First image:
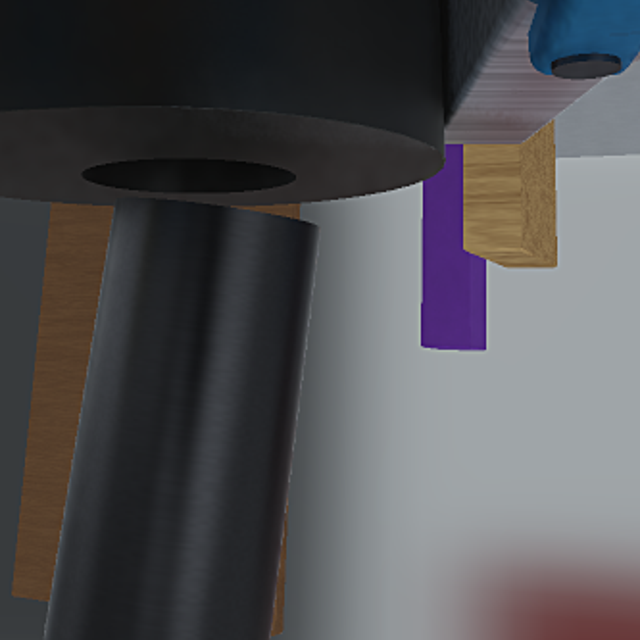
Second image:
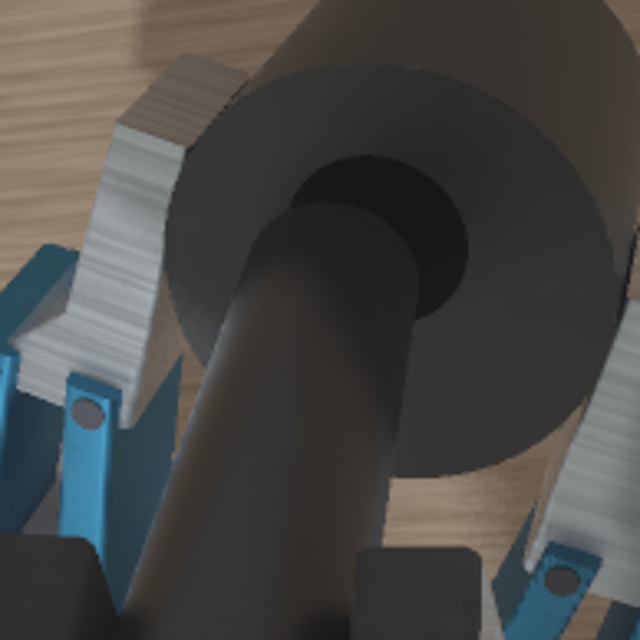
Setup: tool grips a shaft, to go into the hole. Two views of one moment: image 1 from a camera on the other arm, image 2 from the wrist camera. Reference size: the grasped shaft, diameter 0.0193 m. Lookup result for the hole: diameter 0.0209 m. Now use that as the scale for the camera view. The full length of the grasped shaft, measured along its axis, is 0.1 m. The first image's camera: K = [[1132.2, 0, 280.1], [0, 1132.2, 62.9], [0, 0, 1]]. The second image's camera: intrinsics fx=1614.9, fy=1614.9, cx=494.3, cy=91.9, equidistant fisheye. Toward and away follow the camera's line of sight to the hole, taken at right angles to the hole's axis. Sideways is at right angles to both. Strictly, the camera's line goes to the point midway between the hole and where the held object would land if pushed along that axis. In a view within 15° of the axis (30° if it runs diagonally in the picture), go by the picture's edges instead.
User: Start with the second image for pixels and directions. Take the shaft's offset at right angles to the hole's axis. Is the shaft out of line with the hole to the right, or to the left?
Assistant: left
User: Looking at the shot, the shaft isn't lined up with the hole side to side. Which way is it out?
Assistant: Left
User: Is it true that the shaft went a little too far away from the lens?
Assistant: Yes
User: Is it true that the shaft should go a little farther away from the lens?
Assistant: No
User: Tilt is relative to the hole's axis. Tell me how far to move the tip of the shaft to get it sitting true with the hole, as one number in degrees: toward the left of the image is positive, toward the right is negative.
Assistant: -6.9°
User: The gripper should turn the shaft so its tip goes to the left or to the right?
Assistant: So the tip goes to the right.
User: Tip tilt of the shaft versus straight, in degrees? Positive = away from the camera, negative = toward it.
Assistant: +3.8°
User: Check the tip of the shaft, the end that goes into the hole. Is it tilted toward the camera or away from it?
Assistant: Away from it
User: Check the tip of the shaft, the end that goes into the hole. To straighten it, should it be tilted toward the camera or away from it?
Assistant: Toward the camera
